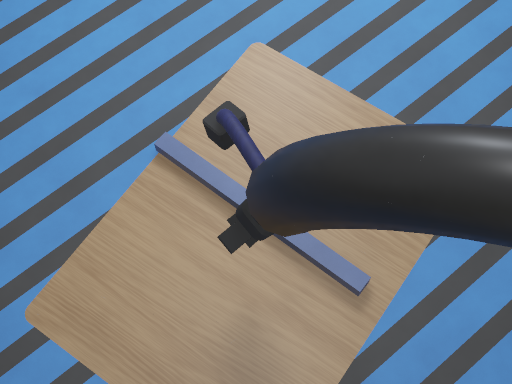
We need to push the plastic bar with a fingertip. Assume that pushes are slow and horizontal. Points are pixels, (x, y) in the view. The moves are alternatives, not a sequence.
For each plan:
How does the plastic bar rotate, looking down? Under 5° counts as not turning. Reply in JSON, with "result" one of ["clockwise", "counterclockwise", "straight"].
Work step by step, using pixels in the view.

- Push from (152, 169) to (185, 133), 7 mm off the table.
Center of mass: (257, 210)
Looking along the push, its line passes 120 mm left of the center of mass.
Pushing on the left turns it clockwise.
Answer: {"result": "clockwise"}

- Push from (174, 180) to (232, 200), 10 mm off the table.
Center of mass: (257, 210)
The line of the push goes through the center of mass.
That leaves almost no lever to turn it.
Answer: {"result": "straight"}

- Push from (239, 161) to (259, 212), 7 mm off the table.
Center of mass: (257, 210)
Looking along the push, its line passes 1 mm left of the center of mass.
That leaves almost no lever to turn it.
Answer: {"result": "straight"}

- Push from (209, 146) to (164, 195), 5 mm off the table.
Center of mass: (257, 210)
Looking along the push, its line passes 90 mm right of the center of mass.
Pushing on the right turns it counterclockwise.
Answer: {"result": "counterclockwise"}

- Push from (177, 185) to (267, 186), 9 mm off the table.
Center of mass: (257, 210)
Looking along the push, its line passes 27 mm left of the center of mass.
Pushing on the left turns it clockwise.
Answer: {"result": "clockwise"}

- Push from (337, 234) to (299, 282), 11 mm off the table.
Center of mass: (257, 210)
Looking along the push, its line passes 82 mm left of the center of mass.
Pushing on the left turns it clockwise.
Answer: {"result": "clockwise"}
